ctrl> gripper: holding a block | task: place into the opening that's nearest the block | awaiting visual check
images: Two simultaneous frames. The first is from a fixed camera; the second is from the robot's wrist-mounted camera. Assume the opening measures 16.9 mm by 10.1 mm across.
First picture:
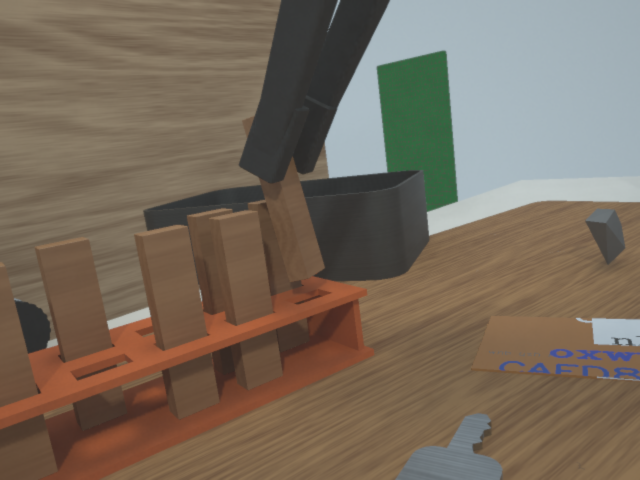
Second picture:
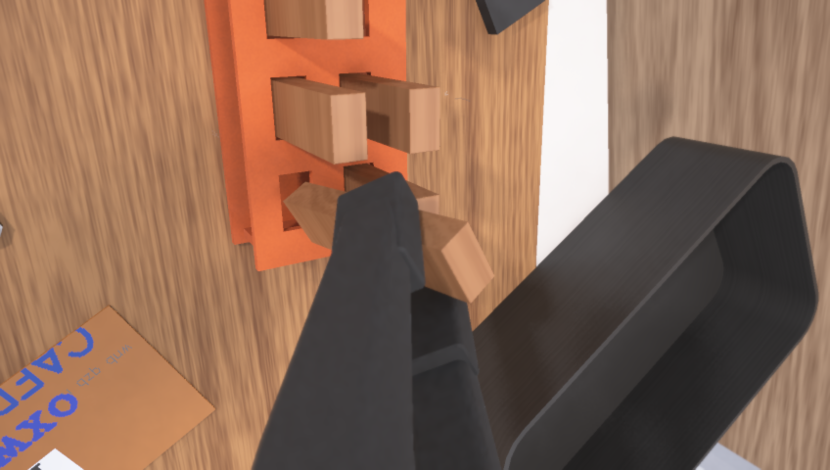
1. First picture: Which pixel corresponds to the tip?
(307, 275)
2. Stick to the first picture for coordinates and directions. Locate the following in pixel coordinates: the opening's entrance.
(308, 296)
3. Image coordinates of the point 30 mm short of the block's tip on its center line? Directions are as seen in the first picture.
(286, 202)
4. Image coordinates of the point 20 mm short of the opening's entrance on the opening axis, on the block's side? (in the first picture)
(301, 247)
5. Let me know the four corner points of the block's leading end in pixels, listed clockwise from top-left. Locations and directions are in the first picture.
(289, 282), (307, 271), (325, 268), (308, 278)
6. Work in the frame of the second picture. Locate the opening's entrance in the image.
(297, 201)
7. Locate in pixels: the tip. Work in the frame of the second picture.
(308, 212)
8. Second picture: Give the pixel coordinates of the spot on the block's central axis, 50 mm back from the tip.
(424, 249)
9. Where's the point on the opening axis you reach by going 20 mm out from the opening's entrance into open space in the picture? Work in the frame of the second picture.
(324, 219)
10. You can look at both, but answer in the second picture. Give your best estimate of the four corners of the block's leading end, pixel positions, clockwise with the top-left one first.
(282, 201), (305, 181), (332, 222), (311, 242)
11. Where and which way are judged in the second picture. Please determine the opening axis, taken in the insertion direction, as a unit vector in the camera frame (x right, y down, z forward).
[-0.51, -0.29, 0.81]
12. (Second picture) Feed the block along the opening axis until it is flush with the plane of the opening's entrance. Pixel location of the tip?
(297, 204)
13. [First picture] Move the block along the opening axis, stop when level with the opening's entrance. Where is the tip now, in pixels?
(310, 295)
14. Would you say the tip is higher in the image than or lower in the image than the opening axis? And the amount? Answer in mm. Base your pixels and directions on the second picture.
Lower, 1.0 mm
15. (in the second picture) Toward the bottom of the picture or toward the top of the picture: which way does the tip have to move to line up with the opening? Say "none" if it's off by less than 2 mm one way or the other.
none
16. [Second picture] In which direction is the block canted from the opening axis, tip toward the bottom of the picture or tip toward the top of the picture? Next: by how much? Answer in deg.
Down, 4°
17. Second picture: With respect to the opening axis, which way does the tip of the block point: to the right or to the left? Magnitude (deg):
Left, 9°
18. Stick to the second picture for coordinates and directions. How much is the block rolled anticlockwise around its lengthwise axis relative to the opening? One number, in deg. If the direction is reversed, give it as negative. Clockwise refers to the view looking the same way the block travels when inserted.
29
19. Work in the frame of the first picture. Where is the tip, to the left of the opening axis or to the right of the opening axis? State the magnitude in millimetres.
Right, 1.0 mm
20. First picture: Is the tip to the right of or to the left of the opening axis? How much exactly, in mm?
Right, 1.0 mm
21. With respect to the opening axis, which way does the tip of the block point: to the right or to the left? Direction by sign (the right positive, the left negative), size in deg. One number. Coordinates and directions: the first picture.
8
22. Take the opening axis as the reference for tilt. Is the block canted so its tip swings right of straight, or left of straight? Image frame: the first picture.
Right
